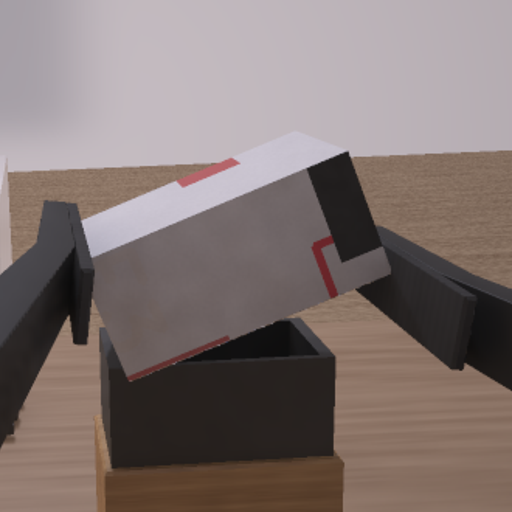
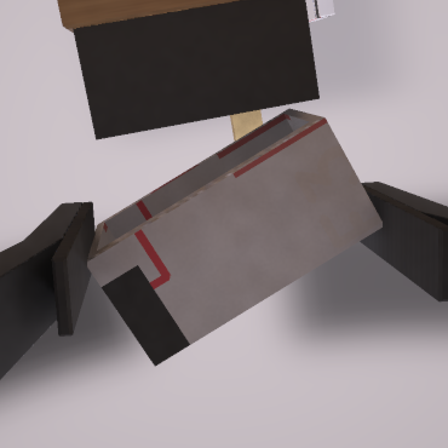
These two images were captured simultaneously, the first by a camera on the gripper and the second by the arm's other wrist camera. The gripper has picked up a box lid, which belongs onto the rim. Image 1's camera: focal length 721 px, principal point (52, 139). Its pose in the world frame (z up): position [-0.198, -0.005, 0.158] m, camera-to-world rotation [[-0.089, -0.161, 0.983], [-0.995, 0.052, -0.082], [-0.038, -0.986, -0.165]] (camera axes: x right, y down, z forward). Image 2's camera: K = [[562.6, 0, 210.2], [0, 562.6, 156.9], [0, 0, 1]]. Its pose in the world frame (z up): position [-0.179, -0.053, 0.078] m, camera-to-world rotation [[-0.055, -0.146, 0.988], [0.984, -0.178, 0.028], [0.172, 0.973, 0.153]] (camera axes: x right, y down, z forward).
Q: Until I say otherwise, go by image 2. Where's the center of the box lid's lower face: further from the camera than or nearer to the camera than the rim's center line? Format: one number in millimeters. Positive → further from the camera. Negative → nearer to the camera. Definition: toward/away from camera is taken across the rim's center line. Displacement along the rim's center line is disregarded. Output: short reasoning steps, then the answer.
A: Image 2: leading end at (198, 176), rim at (205, 115)
Image 1: leading end at (240, 302), rim at (210, 341)
Let g be the gap along the axis, d the offset away from image 2's camera, and s the offset to the right in image 2
s ≈ -3.6 mm
In image 2 it looks 12.1 mm out along the axis: 1.0 g - 0.08 d = 12.1
In image 1 it looks 7.8 mm out along the axis: 0.91 g + 0.4 d - 0.13 s = 7.8
Solving: g = 11.5 mm, d = -7.8 mm
Answer: -7.8
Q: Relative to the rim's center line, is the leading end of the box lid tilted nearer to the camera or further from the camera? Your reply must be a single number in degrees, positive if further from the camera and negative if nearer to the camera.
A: -2
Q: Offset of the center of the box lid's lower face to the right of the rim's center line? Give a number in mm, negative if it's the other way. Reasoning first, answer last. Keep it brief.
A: Leading end at (198, 176), rim at (205, 115)
Gap along the axis ≈ 11.5 mm
Pushed straight on, it lands at (188, 121)
Its miss has a component of 17.1 px to the left
Scale that way ≈ 4.7 px/mm
Offset = 17.1 / 4.7 = 3.6 mm
Answer: -3.6
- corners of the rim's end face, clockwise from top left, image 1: (98, 327), (299, 317), (336, 356), (108, 368)
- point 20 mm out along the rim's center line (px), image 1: (210, 252)
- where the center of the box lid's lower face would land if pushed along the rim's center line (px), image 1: (240, 356)
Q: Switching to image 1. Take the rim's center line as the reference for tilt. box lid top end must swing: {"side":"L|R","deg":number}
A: {"side":"R","deg":20}
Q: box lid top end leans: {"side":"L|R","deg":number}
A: {"side":"L","deg":20}
